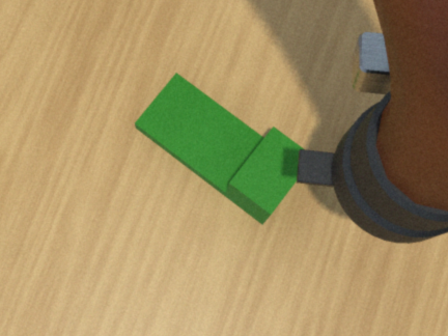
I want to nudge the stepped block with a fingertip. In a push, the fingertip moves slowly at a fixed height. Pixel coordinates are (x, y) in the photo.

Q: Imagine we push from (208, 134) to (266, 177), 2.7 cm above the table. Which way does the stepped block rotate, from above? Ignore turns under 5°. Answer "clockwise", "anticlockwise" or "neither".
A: neither
